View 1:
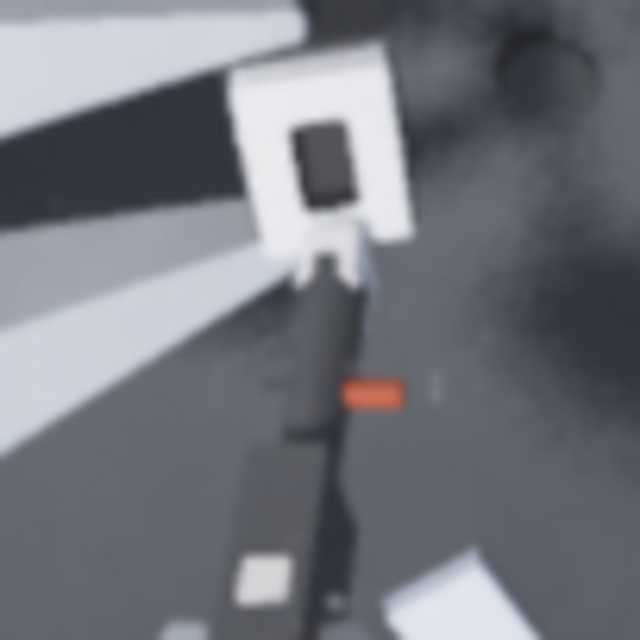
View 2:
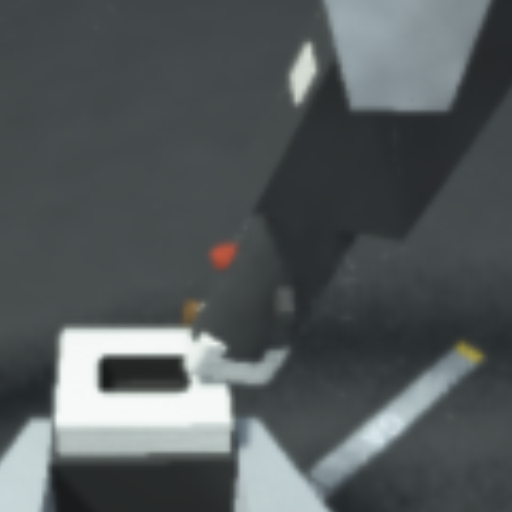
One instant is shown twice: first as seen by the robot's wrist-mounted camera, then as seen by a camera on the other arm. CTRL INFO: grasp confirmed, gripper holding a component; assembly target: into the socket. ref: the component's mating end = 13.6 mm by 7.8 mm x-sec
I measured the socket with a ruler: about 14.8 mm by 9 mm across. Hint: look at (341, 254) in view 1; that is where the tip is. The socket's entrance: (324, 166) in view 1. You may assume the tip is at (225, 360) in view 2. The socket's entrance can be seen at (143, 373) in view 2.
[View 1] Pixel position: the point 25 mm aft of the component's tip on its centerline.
(319, 399)

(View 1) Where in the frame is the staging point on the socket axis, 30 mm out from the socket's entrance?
(339, 286)

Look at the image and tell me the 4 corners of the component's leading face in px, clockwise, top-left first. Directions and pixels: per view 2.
(185, 334), (262, 345), (266, 385), (186, 375)

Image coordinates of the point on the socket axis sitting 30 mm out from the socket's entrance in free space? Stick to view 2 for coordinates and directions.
(142, 217)

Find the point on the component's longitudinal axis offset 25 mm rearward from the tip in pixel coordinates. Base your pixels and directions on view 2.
(285, 263)

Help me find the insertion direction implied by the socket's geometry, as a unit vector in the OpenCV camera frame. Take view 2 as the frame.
[-0.01, 0.79, 0.62]

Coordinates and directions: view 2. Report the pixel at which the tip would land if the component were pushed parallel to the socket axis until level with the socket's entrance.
(225, 371)

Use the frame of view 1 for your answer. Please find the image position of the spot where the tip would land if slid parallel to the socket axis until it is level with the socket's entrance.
(340, 245)

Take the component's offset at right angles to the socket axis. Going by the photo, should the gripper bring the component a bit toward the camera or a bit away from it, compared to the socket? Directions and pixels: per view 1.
A bit toward the camera, 12.8 mm.

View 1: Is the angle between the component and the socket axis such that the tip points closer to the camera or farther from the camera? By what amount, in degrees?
16° closer

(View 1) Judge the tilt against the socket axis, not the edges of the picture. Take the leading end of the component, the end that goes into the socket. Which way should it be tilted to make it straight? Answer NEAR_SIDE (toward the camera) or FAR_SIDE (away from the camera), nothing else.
FAR_SIDE

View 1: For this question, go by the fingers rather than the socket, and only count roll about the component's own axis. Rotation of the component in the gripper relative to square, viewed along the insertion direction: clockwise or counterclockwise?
Counterclockwise

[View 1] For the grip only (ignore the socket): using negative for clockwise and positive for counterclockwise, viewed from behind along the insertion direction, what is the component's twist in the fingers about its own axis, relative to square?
13°
